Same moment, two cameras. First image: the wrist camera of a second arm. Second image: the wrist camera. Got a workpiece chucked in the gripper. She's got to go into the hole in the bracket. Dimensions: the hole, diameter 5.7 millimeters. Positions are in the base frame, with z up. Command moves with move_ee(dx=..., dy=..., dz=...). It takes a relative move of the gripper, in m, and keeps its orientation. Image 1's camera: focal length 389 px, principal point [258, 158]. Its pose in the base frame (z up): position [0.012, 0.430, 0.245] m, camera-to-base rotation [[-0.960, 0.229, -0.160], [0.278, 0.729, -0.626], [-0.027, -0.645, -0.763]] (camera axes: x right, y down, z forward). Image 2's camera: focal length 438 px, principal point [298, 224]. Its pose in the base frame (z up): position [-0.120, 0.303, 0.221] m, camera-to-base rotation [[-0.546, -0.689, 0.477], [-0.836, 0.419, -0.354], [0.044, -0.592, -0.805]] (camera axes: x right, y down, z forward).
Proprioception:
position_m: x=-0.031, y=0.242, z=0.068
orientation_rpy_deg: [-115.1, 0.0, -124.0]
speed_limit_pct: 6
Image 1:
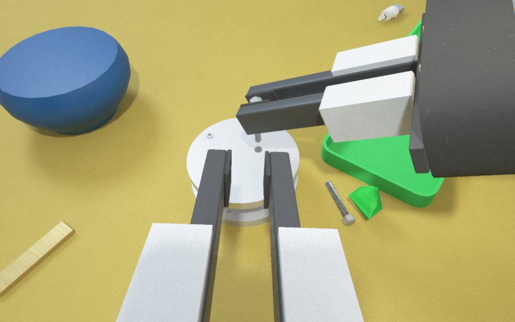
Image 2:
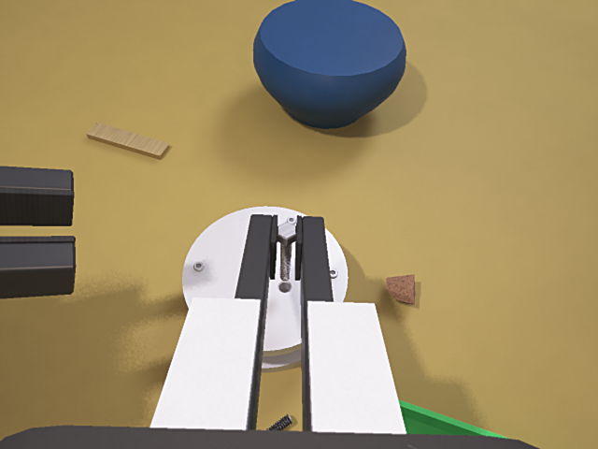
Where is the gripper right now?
x=-0.031, y=0.242, z=0.068
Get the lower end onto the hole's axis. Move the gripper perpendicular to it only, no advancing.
move_ee(dx=0.000, dy=0.000, dz=0.000)
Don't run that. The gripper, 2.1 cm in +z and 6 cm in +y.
move_ee(dx=0.000, dy=0.060, dz=0.021)
